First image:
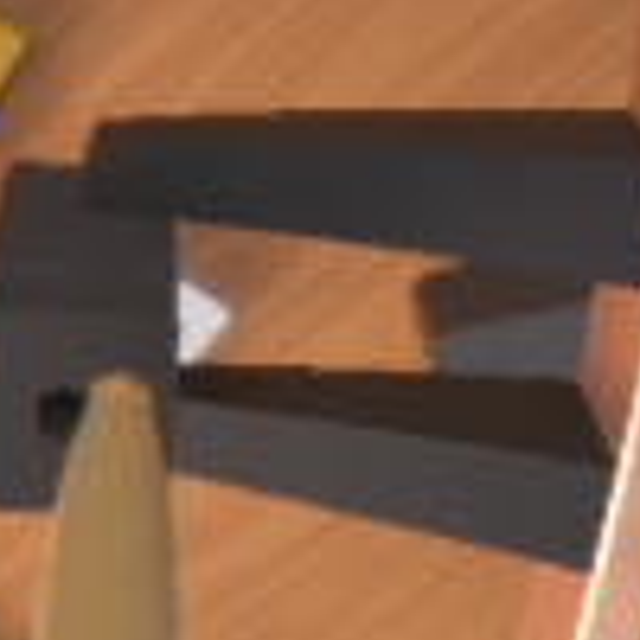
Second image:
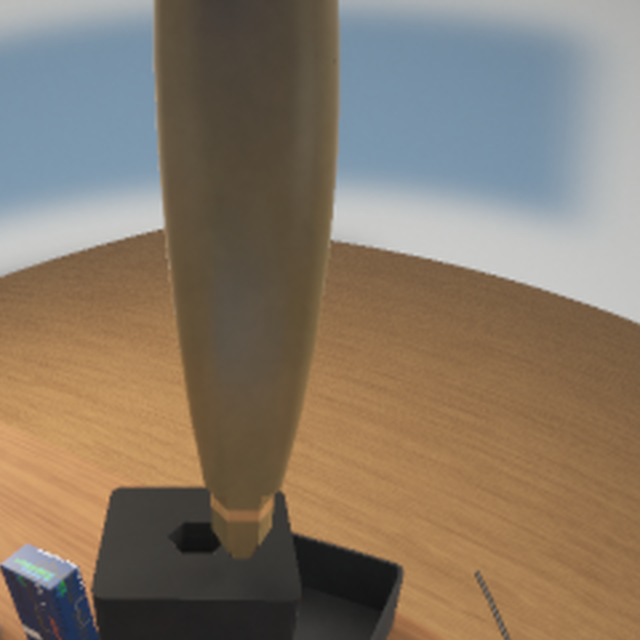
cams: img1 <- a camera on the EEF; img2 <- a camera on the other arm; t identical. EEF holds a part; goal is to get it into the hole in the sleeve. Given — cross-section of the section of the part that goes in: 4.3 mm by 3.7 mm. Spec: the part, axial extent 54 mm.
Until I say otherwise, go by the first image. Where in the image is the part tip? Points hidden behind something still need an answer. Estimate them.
(120, 385)
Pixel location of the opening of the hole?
(66, 416)
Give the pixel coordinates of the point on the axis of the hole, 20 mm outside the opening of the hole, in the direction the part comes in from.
(47, 578)
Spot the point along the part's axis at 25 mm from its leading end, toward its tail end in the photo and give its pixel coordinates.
(107, 610)
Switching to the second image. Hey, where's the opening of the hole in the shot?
(197, 536)
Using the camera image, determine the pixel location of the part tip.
(240, 550)
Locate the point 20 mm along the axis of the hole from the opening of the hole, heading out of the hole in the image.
(199, 283)
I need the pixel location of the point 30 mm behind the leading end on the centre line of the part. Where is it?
(247, 102)
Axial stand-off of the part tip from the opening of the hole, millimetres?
1.5 mm
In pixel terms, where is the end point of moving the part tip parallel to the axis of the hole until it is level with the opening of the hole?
(239, 565)
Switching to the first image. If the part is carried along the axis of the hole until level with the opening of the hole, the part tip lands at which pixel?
(120, 376)
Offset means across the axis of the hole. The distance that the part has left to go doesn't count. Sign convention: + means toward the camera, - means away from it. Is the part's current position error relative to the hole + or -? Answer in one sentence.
The error is +.
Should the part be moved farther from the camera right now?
Yes
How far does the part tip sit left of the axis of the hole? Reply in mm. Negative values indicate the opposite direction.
-3.3
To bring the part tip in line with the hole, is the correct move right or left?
Left
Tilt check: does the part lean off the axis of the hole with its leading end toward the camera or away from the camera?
Toward
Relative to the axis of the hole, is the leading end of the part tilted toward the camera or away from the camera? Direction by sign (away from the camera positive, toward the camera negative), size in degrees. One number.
-2
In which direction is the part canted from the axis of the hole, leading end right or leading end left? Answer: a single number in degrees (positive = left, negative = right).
0
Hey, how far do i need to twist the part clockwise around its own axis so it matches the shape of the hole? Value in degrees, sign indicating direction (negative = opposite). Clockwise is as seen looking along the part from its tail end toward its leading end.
0
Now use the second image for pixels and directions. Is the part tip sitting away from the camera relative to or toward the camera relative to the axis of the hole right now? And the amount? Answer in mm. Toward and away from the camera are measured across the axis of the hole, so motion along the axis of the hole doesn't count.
Toward, 3.3 mm
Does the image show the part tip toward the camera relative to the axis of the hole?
Yes
